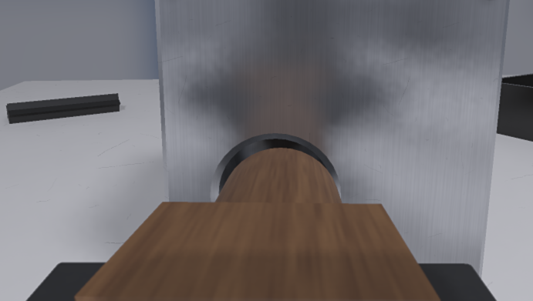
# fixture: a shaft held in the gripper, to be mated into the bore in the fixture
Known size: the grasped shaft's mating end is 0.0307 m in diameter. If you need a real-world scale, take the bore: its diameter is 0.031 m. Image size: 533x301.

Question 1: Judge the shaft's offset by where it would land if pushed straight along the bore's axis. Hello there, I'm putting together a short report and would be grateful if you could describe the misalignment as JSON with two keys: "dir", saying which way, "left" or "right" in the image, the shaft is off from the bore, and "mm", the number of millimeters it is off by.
{"dir": "right", "mm": 1.5}
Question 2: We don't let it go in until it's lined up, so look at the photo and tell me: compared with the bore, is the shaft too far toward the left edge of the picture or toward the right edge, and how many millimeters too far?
Toward the right edge, 1.5 mm
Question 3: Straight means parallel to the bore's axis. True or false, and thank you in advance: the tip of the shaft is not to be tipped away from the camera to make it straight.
True
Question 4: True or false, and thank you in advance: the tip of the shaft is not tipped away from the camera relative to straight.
False
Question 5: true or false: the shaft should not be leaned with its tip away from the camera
true
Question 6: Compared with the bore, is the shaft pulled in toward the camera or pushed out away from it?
Pushed out
